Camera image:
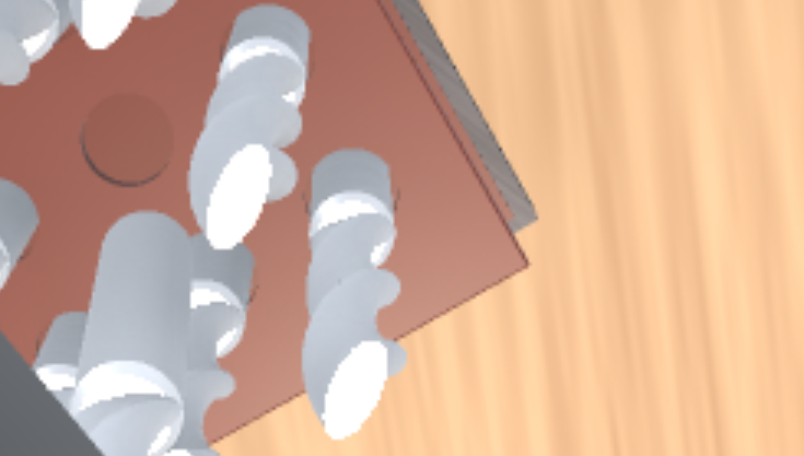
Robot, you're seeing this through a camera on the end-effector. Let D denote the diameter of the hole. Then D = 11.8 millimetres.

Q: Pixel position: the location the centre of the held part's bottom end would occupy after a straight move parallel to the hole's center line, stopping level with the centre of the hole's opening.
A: (175,172)
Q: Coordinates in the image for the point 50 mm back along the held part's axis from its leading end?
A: (124,431)
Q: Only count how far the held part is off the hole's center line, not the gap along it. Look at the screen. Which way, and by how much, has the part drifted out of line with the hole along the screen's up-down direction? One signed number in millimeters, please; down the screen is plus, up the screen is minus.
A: +3.9 mm
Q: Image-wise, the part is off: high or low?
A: Low
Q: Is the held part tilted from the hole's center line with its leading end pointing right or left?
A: left
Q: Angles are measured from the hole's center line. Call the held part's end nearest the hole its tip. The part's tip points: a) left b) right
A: a
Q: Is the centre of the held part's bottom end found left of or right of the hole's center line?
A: right
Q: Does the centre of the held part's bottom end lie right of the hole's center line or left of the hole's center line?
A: right
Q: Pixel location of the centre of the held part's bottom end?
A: (147,253)
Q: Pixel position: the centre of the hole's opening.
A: (127,140)
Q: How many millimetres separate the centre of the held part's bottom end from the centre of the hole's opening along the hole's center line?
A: Hard to tell from nearly end-on: roughly 28 to 55 mm. A look from the side would help.
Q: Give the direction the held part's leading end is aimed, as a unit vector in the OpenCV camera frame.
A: [0.04, -0.45, 0.89]
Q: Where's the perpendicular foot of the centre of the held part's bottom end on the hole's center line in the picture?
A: (91,216)
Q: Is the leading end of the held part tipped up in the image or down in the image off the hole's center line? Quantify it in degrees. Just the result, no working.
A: up, 3°
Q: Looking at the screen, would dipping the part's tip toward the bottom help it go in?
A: Yes
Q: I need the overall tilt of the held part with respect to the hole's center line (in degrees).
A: 4°
